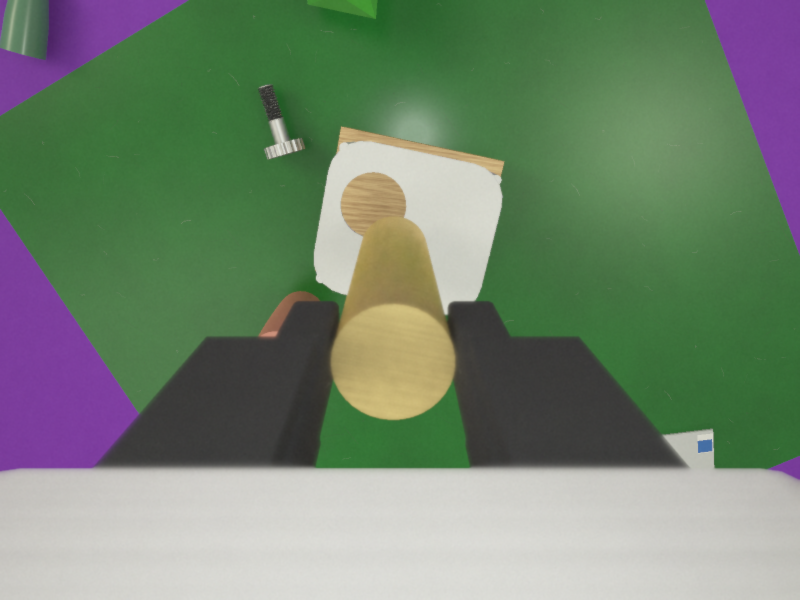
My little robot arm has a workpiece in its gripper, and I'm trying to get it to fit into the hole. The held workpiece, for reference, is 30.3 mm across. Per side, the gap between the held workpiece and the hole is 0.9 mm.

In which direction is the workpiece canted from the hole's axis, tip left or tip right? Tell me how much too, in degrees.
left, 2°
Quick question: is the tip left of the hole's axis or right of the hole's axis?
right
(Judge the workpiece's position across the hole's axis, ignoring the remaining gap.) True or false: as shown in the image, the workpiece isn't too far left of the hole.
True
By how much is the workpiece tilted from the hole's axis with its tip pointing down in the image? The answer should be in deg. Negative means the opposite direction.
-1
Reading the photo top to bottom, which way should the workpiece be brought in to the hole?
Toward the top
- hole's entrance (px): [373, 205]
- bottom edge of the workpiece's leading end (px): [394, 281]
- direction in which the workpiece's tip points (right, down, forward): [0.00, -0.28, 0.96]
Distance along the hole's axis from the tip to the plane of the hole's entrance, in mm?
Hard to tell when looking along the axis: roughly 12 to 42 mm. A side view would help.
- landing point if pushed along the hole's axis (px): [395, 240]
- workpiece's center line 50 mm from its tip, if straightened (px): [389, 273]
